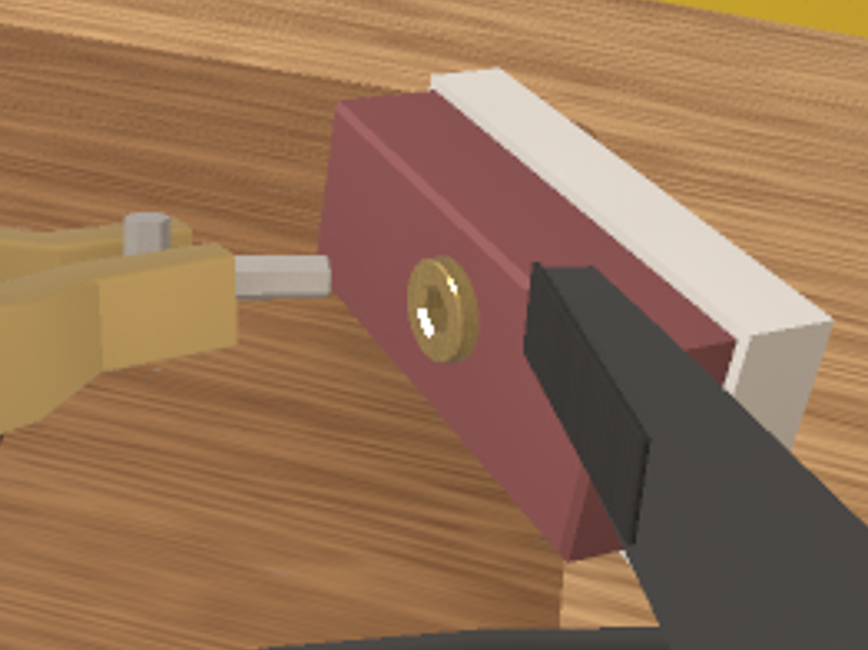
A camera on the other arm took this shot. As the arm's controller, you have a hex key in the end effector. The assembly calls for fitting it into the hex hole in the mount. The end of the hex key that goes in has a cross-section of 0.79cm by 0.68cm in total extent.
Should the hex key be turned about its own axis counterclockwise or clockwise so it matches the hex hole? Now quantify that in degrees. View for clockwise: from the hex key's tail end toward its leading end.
Unclear from this view: somewhere between 26 degrees clockwise and 8 degrees counterclockwise. A closer look or another angle would help.
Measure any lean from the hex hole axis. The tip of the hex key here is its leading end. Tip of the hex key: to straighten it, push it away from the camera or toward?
Away
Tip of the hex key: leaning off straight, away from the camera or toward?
Toward
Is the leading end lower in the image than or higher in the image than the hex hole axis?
Higher
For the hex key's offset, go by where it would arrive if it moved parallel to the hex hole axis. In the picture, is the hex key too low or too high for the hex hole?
It's too high in the picture.
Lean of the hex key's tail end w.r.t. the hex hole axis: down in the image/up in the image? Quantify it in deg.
8 degrees up
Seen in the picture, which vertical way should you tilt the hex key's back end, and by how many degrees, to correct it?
Down, 8°
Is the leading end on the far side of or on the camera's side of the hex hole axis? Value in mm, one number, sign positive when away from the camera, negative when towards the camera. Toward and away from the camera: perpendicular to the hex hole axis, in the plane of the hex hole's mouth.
11.6
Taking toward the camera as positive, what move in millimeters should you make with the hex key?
11.6 mm
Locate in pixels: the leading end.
(327, 276)
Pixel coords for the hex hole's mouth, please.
(432, 311)
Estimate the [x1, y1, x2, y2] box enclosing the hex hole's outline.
[420, 290, 444, 333]
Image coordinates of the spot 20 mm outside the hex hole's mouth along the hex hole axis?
(324, 329)
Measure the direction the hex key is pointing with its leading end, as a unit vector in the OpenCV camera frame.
[1.00, -0.01, 0.08]
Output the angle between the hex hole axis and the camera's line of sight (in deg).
61
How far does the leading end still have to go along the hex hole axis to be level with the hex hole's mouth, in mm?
12.4 mm
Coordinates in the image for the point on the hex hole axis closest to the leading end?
(366, 322)
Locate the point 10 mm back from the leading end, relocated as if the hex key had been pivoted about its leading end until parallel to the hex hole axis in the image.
(275, 284)
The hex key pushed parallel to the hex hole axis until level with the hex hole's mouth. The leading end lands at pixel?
(391, 266)
